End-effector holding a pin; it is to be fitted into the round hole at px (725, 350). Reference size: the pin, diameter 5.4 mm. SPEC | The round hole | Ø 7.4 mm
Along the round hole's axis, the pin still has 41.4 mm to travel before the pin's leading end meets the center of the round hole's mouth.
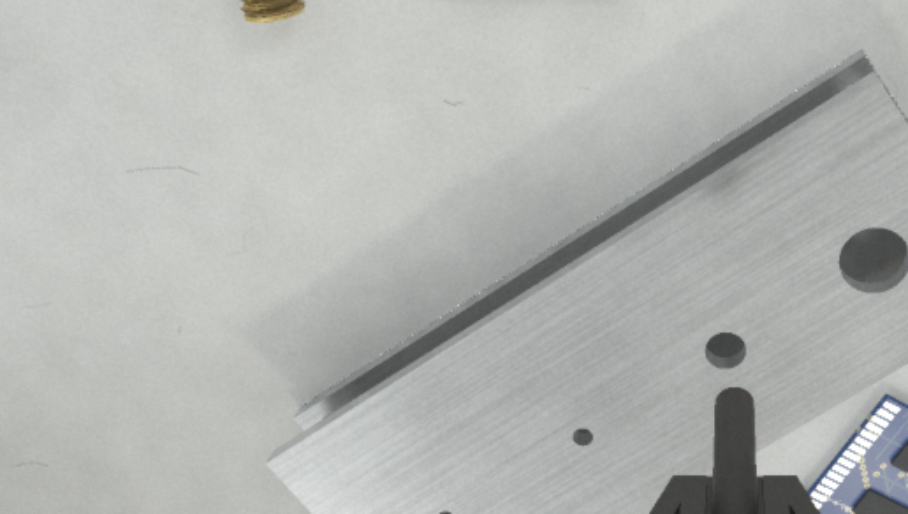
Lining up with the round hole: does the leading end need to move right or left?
left
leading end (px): (734, 404)
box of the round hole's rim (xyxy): [704, 332, 746, 369]
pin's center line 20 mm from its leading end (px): (734, 499)
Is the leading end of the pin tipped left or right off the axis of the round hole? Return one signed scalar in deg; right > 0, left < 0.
1.6
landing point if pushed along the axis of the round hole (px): (727, 271)
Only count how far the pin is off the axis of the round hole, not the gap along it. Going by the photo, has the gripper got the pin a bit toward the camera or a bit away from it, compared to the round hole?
A bit toward the camera, 15.5 mm.
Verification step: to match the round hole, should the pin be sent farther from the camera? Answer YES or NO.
YES
